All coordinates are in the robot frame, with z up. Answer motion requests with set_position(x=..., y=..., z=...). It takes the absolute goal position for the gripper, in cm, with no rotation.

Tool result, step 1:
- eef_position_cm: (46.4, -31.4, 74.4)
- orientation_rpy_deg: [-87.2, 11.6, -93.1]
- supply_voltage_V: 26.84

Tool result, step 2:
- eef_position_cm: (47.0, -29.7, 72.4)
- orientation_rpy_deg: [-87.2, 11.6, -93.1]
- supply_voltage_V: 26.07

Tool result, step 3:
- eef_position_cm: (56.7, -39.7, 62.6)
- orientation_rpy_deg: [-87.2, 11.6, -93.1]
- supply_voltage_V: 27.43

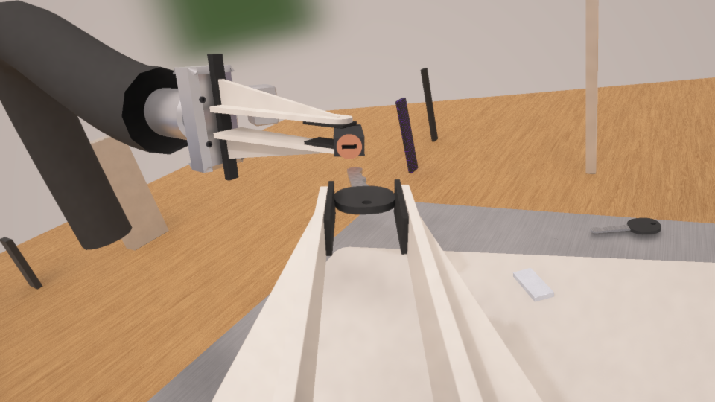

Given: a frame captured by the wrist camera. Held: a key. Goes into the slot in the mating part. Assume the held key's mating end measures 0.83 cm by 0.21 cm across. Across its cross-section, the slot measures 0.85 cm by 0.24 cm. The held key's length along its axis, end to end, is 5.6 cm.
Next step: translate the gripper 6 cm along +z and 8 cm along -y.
set_position(x=56.7, y=-47.7, z=68.6)

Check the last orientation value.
[-87.2, 11.6, -93.1]
